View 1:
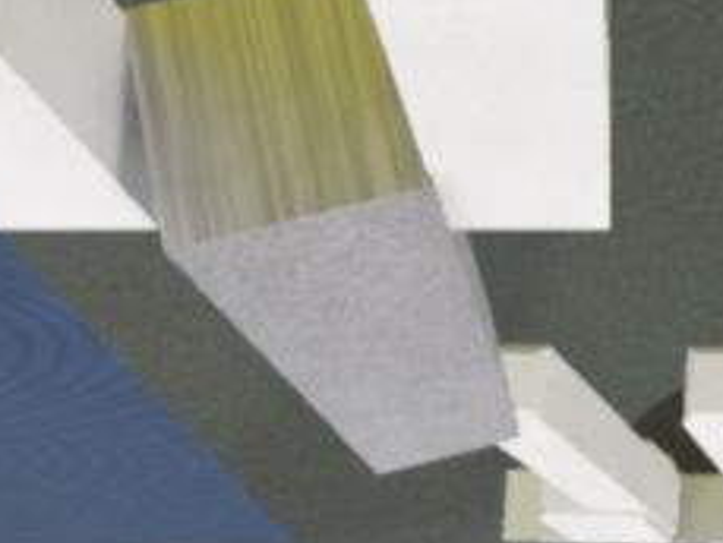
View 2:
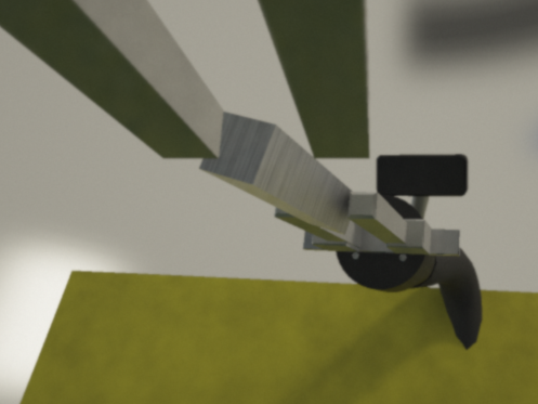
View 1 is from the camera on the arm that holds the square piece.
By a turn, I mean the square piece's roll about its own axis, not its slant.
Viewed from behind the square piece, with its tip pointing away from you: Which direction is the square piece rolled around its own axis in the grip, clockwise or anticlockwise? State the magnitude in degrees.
Anticlockwise, 15°
